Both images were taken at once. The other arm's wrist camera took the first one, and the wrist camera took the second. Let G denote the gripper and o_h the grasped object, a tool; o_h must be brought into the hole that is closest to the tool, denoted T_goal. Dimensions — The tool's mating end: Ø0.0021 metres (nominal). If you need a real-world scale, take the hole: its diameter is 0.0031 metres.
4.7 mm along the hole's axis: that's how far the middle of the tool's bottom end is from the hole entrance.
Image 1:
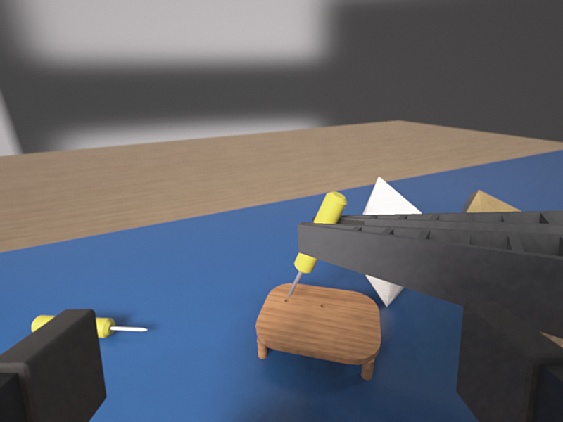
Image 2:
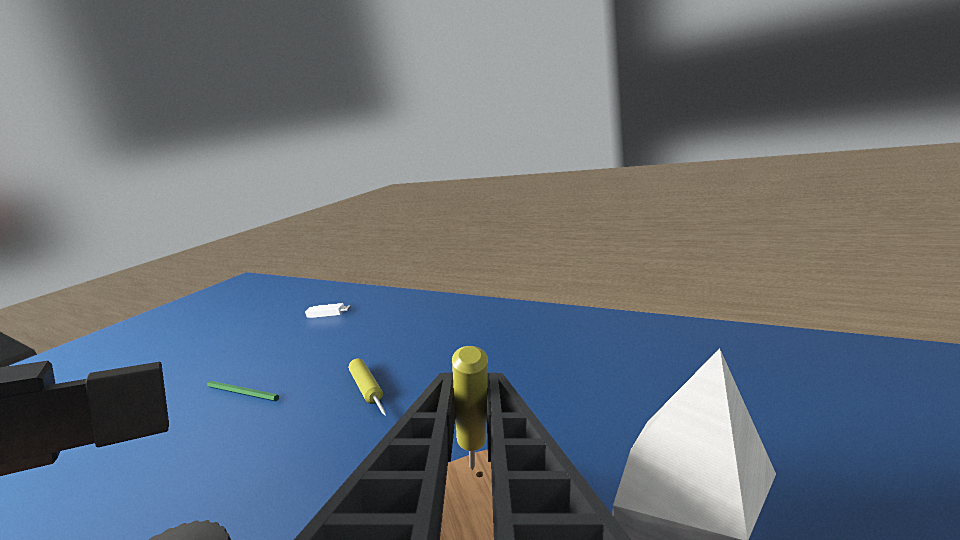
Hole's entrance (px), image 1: [287, 300]
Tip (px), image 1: [288, 297]
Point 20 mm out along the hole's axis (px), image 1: [286, 271]
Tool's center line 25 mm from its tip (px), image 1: [304, 263]
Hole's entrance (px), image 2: [480, 474]
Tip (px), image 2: [472, 469]
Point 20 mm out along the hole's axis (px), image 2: [471, 433]
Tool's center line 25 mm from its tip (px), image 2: [471, 434]
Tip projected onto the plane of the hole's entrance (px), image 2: [474, 479]
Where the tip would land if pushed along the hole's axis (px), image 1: [288, 304]
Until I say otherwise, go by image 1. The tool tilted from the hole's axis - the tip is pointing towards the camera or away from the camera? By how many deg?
3.3 degrees away
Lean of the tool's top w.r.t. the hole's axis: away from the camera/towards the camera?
Towards
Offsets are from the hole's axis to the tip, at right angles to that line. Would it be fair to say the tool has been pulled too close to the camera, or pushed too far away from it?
pulled
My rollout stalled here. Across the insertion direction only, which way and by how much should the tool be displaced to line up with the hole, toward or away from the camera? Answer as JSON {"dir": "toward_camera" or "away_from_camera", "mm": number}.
{"dir": "away_from_camera", "mm": 3.1}
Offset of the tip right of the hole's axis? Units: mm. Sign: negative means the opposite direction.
0.6
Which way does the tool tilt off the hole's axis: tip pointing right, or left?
Left
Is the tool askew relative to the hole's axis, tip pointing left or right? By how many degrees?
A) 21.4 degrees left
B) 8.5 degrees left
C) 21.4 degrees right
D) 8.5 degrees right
A
